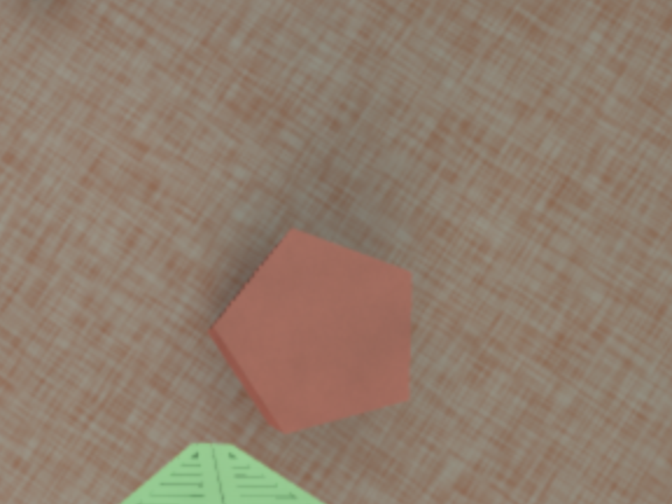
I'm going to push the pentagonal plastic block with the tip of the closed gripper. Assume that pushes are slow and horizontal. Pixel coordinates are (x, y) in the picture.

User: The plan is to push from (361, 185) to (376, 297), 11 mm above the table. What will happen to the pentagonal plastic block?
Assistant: It slides, and turns clockwise by about 20° (seen from above).
